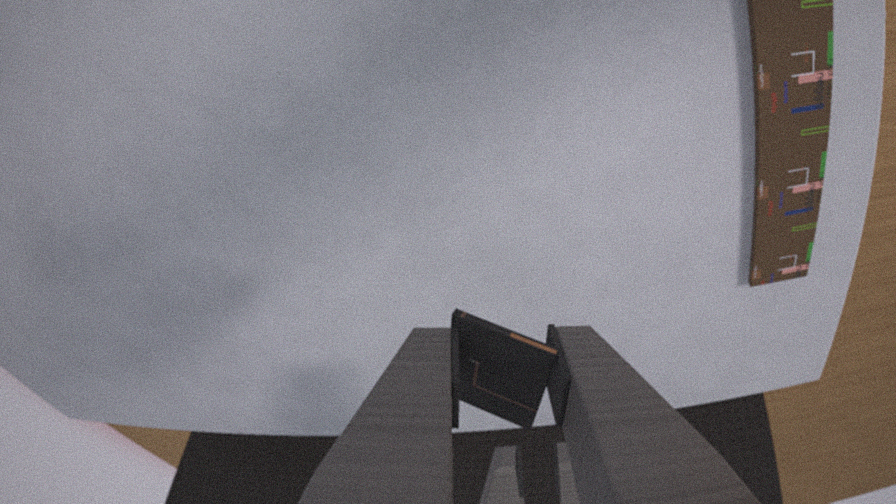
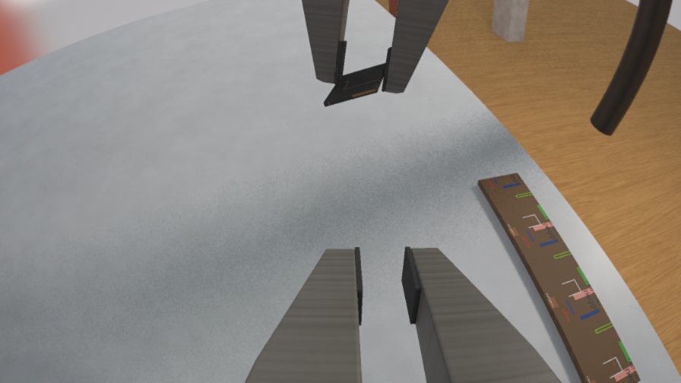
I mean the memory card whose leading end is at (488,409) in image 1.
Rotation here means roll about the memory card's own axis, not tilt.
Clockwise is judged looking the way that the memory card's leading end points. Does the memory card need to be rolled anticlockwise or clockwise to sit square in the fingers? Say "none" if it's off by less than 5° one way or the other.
Anticlockwise

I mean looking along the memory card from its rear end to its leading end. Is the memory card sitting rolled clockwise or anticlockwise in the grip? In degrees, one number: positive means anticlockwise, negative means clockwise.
-27

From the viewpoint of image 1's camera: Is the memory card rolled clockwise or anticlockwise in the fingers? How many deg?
27° clockwise

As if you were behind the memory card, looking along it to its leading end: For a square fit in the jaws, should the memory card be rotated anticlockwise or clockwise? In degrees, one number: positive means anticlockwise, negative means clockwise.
27
